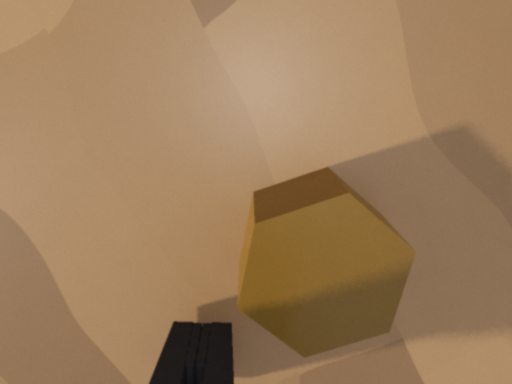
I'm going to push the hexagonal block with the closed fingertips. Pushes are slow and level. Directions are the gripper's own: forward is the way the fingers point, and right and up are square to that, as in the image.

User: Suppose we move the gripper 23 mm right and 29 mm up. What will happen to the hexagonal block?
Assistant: It slides along with almost no turn.

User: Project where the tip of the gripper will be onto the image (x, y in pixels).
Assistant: (290, 264)
